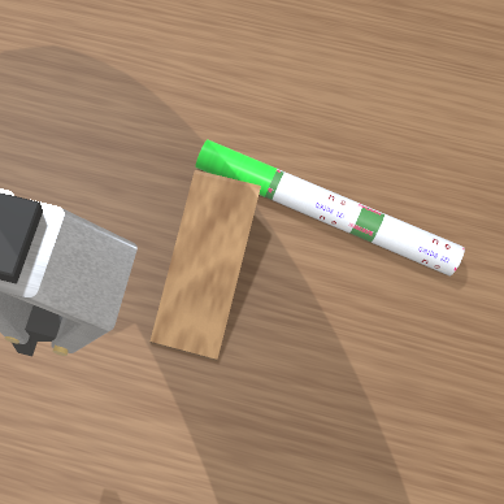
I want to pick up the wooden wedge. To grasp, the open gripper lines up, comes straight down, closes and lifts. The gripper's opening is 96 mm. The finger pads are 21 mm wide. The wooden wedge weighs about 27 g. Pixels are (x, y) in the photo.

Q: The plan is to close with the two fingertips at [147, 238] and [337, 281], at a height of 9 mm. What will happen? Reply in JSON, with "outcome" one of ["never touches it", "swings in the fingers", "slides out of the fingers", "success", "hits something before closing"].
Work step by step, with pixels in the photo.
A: Way in: clear.
The fingers overlap it by 14 mm from their tips.
Width at the pads: 33 mm
Once gripped, the pads press on it head-on.
Weight: about 27 g
Center of mass: [210, 247], 2 mm horizontally from the middle of where it's gripped
The pads can hold that.
Answer: {"outcome": "success"}
